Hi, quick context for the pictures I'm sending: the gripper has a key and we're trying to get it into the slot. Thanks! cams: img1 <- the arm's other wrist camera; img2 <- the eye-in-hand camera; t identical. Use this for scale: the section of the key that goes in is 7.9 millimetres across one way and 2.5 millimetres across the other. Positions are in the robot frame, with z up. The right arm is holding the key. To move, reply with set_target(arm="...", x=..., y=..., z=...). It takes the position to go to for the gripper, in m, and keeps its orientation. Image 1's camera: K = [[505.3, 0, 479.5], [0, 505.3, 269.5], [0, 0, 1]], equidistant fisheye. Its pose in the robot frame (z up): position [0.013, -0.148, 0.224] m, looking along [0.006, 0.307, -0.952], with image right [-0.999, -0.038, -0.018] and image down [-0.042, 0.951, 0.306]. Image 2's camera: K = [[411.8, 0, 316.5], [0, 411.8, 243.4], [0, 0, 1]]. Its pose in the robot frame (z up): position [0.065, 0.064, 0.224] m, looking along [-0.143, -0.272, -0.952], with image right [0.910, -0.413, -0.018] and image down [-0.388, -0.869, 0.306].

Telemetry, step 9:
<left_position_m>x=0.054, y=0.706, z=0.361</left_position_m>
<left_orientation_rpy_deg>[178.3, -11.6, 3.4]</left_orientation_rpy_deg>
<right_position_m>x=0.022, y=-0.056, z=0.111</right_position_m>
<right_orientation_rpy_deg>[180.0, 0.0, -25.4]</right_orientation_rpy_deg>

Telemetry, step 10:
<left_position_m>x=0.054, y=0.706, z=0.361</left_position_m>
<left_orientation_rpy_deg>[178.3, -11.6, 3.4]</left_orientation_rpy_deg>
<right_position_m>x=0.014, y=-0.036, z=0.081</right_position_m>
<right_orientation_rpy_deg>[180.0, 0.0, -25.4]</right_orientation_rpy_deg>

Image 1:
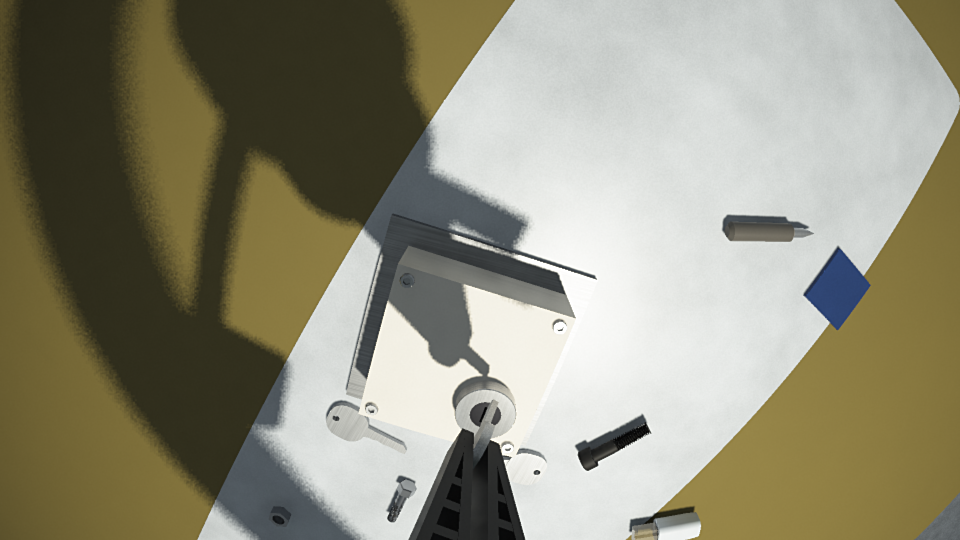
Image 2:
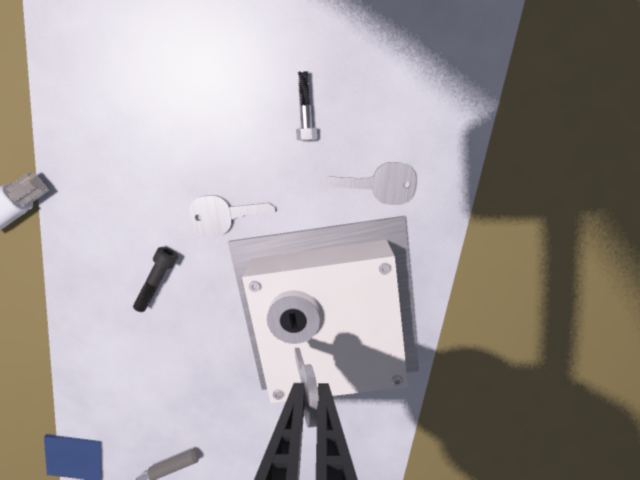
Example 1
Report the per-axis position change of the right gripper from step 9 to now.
x=-0.008, y=0.020, z=-0.030
